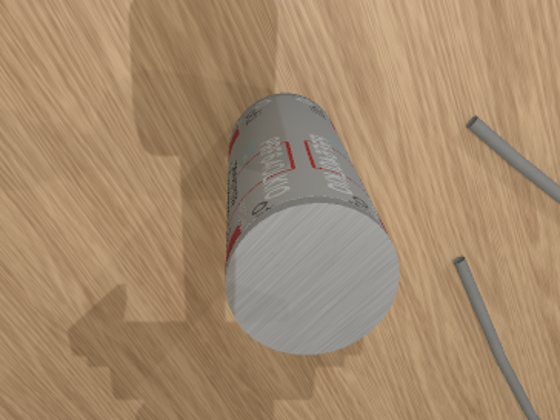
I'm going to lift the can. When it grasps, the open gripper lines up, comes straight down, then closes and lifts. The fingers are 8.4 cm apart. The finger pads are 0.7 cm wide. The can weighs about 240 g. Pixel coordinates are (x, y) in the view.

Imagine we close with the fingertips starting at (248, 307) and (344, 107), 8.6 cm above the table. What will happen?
It's held firmly, and lifts cleanly.
